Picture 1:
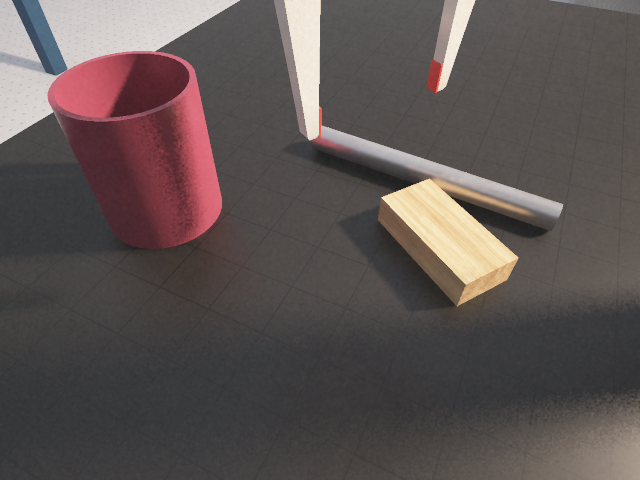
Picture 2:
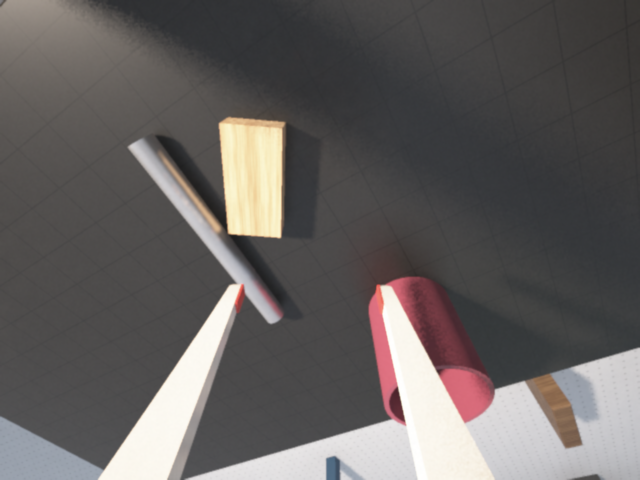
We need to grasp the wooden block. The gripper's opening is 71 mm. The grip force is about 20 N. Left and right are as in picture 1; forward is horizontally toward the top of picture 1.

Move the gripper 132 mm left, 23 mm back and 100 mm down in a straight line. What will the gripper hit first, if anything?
Nothing
